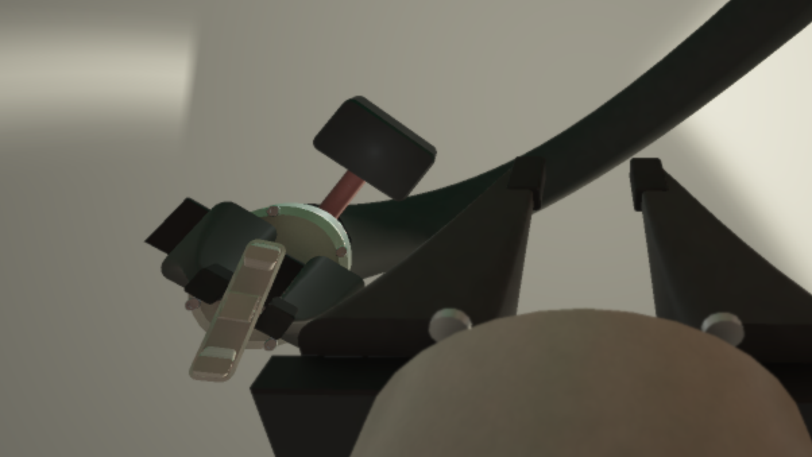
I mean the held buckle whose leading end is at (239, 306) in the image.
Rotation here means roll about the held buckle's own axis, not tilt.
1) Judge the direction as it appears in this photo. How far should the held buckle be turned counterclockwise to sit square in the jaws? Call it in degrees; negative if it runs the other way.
-18
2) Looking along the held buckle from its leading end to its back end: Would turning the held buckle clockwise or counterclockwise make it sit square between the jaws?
Clockwise
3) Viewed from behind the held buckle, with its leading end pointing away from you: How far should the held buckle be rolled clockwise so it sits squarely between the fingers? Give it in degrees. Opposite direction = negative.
-18
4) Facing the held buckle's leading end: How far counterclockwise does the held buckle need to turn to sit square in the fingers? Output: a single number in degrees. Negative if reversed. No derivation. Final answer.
-18
